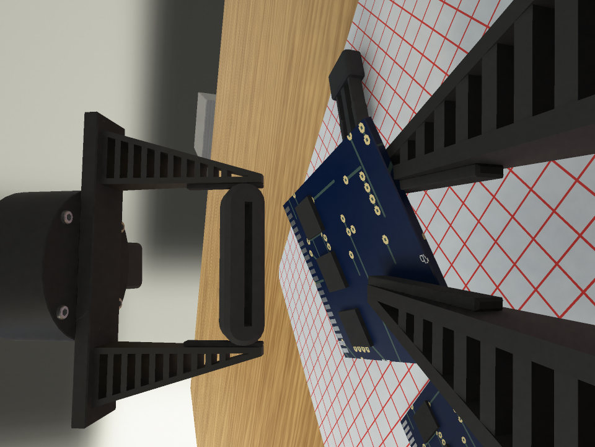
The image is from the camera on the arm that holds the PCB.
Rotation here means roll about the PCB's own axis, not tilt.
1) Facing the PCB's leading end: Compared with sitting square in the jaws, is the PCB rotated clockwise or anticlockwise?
clockwise
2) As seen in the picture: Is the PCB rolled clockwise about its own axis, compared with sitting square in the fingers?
no
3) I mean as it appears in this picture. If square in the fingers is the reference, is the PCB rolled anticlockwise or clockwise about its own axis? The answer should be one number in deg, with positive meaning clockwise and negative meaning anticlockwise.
-20
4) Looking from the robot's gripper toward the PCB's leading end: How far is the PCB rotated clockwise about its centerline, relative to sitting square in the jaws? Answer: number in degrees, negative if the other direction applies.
-20
